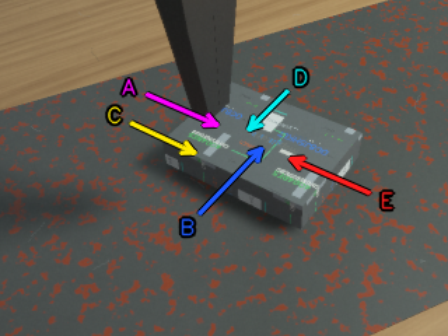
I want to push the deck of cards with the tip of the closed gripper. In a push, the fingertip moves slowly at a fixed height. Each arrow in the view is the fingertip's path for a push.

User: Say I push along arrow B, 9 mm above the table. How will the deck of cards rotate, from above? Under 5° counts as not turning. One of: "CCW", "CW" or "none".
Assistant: none
